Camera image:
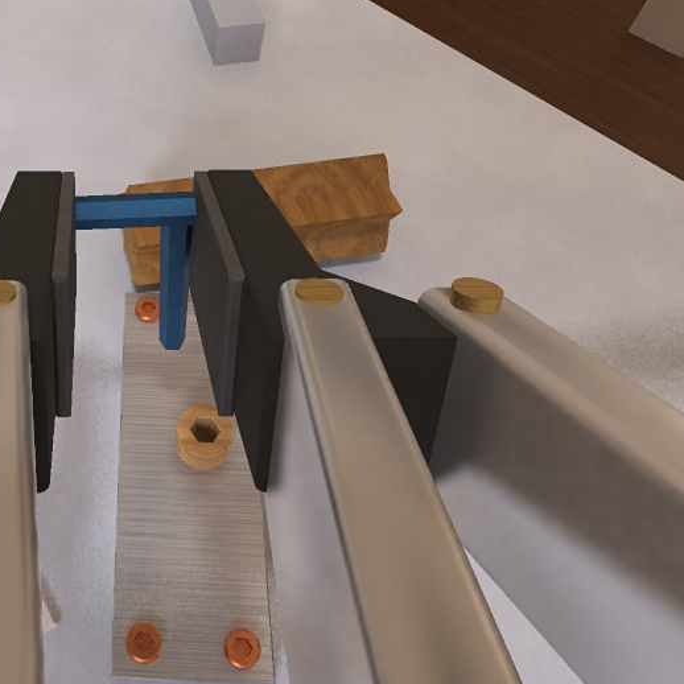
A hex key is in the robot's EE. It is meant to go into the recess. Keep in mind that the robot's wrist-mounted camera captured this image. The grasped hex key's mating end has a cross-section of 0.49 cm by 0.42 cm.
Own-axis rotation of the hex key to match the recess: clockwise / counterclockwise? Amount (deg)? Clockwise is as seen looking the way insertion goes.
Clockwise, 3.4 degrees

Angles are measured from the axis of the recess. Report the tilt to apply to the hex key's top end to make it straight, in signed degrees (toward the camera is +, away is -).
-5.5°

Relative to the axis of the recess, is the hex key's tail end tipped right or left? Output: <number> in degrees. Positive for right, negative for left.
-1.4

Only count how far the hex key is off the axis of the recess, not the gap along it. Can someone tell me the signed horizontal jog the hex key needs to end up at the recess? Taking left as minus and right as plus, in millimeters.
+8.9 mm

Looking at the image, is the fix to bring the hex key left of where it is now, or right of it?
The fix is to bring it right.

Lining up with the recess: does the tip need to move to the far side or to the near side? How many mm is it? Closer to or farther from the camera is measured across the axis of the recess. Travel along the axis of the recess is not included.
Near side, 8.2 mm
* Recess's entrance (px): [205, 429]
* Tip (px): [171, 340]
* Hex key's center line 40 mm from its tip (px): [177, 216]
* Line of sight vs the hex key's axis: 26.3 degrees

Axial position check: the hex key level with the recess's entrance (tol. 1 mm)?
No
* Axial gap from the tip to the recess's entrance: 17.3 mm
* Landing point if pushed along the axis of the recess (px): [167, 384]
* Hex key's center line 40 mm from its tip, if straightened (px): [187, 197]
